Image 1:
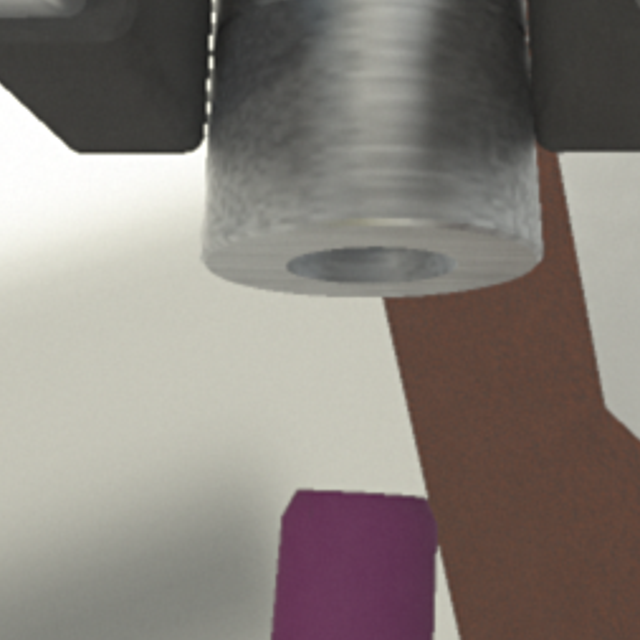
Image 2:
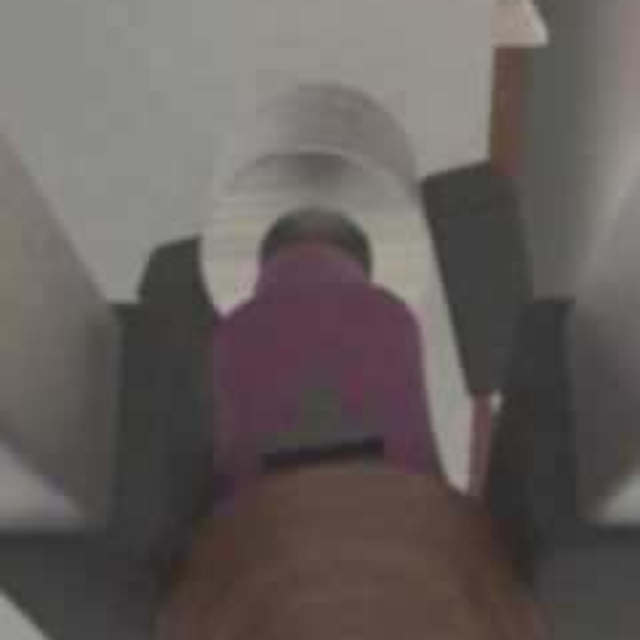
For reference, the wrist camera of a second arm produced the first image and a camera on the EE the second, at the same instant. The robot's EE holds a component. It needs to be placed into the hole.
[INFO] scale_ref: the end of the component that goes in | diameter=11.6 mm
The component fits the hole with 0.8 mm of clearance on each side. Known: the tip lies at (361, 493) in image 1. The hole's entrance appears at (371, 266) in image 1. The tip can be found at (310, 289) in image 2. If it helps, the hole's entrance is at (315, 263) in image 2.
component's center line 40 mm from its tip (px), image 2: (337, 529)
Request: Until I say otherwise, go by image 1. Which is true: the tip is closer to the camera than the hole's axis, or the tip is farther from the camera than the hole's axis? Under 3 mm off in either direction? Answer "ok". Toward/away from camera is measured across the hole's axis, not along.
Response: farther
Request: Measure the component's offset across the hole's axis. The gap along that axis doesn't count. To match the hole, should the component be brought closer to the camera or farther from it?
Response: Closer
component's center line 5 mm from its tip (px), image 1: (356, 567)
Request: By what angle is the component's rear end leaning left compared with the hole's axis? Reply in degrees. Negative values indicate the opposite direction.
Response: 4
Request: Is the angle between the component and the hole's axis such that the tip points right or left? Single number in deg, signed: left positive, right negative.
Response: -4
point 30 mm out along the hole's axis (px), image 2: (311, 400)
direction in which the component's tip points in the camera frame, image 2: [-0.10, -0.62, 0.78]
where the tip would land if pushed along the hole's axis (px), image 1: (360, 278)
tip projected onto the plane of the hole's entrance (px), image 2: (313, 225)
